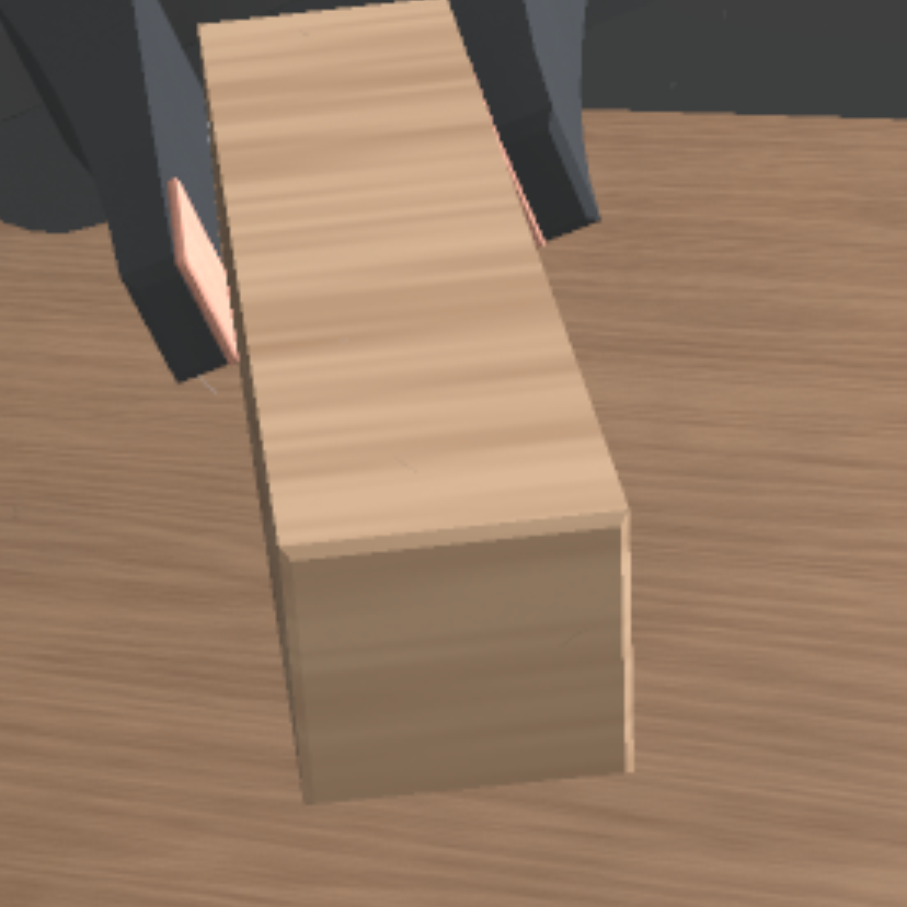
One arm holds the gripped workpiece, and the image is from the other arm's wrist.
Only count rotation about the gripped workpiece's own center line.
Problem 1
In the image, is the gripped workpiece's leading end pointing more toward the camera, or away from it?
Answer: Toward
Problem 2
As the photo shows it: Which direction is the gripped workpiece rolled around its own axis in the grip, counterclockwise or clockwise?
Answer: Clockwise
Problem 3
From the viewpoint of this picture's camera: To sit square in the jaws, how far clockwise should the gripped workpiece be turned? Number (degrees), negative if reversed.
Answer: -18.0
